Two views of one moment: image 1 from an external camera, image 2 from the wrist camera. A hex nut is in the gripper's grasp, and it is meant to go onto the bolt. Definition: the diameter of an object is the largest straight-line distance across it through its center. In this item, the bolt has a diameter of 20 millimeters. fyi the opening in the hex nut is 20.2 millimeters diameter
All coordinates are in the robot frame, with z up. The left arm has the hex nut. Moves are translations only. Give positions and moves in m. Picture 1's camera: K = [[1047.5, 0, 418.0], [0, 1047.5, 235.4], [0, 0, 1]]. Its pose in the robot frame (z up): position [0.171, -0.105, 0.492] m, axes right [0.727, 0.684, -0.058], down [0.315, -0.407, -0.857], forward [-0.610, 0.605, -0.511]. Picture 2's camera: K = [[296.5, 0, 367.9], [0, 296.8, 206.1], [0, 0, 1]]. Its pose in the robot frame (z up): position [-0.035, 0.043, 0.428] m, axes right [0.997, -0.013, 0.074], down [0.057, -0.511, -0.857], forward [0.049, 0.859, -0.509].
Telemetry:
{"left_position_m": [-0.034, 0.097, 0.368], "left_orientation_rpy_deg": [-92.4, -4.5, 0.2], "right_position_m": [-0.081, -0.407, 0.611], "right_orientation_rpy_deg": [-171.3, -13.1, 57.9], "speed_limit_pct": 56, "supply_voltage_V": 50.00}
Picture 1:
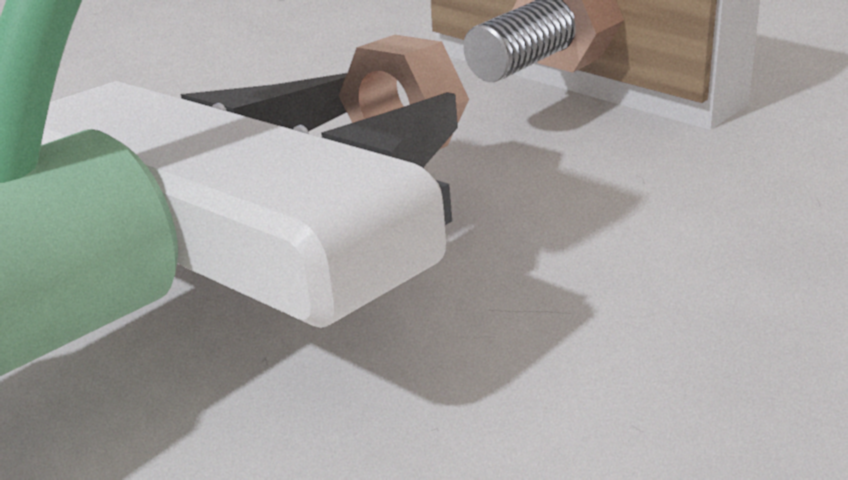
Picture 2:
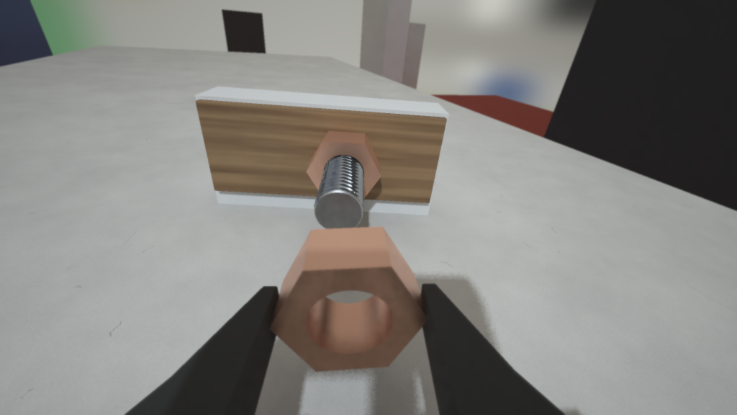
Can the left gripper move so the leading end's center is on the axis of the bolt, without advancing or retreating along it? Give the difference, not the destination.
[-0.006, 0.000, -0.002]
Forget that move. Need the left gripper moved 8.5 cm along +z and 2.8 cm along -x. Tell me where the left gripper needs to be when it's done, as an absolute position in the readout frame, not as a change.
[-0.062, 0.097, 0.453]
